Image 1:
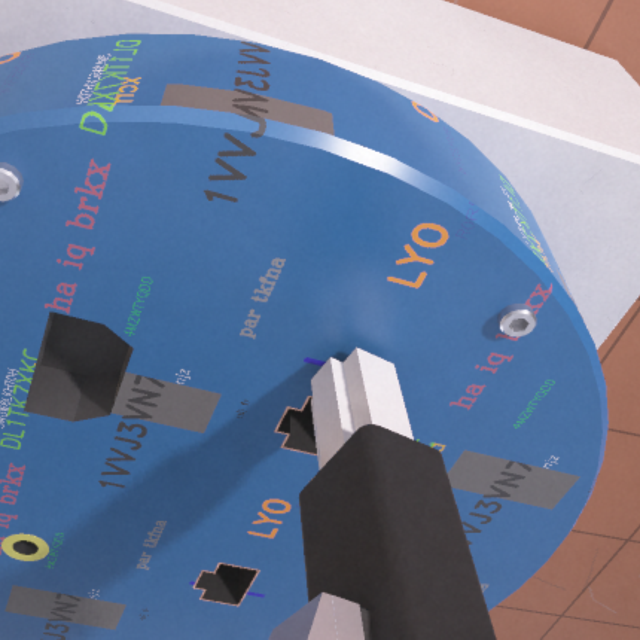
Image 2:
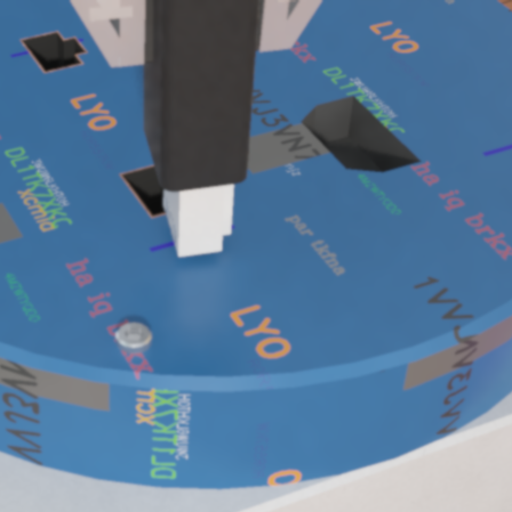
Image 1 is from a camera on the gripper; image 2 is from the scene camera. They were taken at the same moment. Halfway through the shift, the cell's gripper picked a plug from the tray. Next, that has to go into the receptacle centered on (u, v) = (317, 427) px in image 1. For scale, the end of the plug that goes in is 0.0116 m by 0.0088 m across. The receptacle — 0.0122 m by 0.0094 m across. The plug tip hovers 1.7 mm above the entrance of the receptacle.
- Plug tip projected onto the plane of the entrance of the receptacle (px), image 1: [350, 371]
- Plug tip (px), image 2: [191, 228]

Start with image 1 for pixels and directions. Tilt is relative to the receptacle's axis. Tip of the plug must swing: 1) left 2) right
2

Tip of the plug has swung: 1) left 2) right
1
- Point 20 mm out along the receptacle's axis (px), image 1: [323, 560]
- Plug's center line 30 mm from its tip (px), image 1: [392, 596]
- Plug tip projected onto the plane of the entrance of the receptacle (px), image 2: [191, 237]

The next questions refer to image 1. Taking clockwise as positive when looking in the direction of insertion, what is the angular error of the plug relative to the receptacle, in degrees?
14°

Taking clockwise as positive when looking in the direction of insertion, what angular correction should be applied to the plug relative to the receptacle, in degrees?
-14°

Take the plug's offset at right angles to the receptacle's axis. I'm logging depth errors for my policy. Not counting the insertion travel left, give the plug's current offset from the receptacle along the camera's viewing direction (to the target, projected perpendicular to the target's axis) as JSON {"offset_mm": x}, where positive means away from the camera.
{"offset_mm": -12.1}

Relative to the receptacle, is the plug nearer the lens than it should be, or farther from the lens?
Nearer
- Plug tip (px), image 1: [351, 381]

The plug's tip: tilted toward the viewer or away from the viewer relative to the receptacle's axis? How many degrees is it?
Away, 3 degrees

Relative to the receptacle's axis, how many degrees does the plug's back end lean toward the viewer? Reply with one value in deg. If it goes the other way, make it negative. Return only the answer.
+3
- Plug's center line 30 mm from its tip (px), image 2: [196, 71]
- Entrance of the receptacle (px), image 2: [156, 189]
